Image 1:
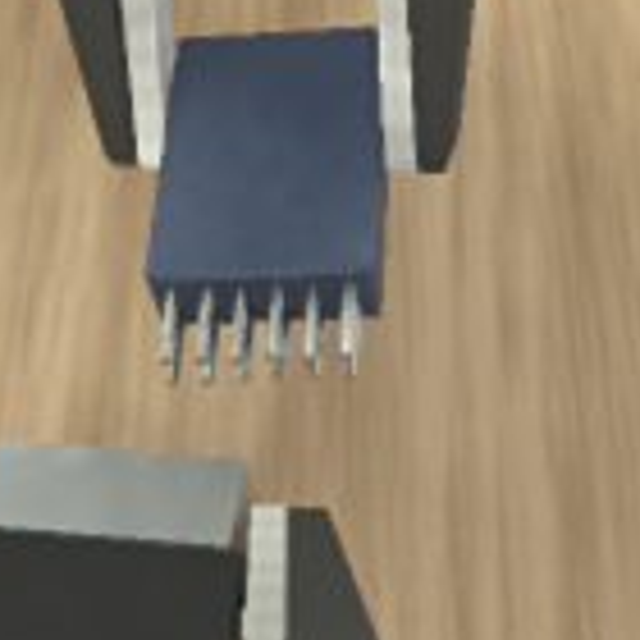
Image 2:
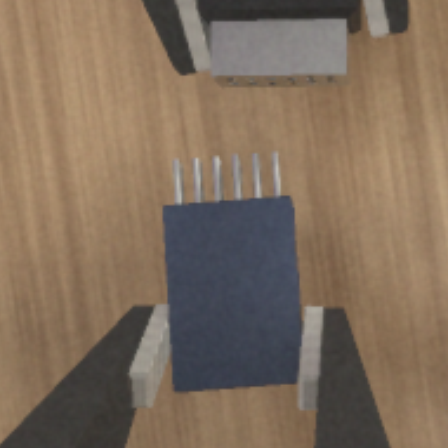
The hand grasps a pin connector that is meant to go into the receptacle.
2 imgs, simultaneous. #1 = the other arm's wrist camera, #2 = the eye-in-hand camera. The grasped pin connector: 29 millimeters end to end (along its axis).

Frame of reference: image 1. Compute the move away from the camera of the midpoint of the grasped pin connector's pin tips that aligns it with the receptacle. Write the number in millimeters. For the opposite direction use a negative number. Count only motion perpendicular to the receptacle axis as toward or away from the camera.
1.7

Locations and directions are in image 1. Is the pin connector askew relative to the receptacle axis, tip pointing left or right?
Right

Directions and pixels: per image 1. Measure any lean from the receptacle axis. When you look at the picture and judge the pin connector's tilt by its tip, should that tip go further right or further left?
The tip should go further left.

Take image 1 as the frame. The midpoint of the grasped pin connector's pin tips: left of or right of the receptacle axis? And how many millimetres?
6.9 mm right

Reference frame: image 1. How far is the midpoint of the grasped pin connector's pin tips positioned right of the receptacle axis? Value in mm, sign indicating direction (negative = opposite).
6.9

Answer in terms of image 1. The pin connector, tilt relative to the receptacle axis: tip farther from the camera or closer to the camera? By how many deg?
2° farther
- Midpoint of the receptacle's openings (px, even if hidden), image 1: (128, 478)
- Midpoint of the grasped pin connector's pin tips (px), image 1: (257, 369)
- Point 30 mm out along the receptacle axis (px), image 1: (209, 152)
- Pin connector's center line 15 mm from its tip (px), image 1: (273, 200)
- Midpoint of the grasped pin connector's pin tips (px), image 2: (226, 158)
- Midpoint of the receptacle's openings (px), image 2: (281, 81)
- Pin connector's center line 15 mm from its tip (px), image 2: (234, 273)
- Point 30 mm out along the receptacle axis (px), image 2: (280, 314)
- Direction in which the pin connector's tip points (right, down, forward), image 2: [-0.08, -0.99, 0.11]
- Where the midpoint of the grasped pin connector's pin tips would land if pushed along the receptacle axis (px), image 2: (227, 82)
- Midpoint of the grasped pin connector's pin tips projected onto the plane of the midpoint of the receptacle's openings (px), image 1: (232, 487)

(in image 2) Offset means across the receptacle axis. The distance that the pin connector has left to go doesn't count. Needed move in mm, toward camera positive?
1.3 mm
